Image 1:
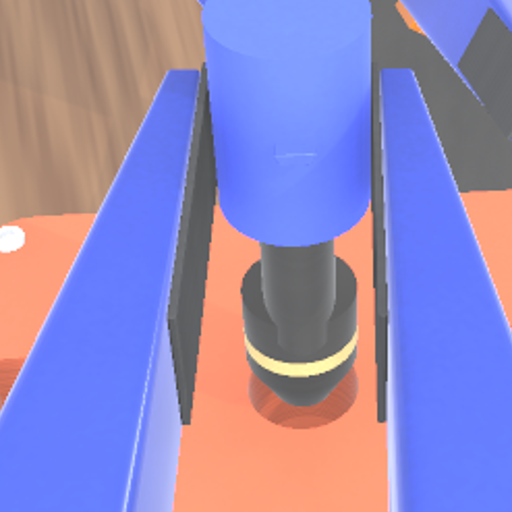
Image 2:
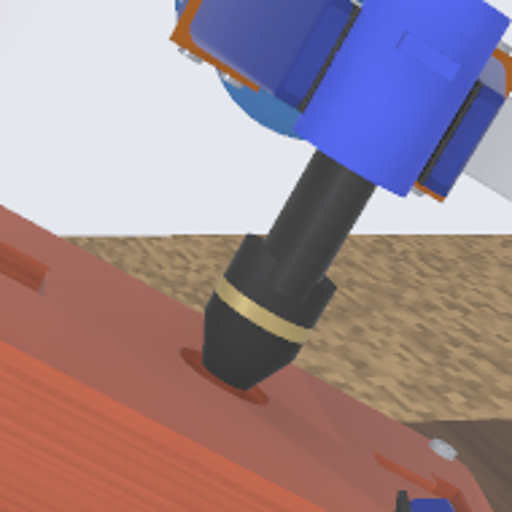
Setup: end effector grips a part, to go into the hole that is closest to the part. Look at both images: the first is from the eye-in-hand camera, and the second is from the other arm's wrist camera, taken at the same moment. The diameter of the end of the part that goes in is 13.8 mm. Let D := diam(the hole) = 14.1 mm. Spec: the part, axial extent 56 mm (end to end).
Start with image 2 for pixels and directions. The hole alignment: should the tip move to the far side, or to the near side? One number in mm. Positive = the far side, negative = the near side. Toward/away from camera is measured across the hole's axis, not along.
0
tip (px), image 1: (303, 384)
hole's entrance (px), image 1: (303, 385)
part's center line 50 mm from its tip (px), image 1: (289, 58)
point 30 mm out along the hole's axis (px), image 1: (295, 207)
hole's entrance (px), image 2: (224, 376)
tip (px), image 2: (225, 375)
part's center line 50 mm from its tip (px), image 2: (427, 28)
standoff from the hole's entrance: 0 mm
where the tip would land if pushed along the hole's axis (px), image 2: (224, 376)
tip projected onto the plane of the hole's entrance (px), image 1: (303, 385)
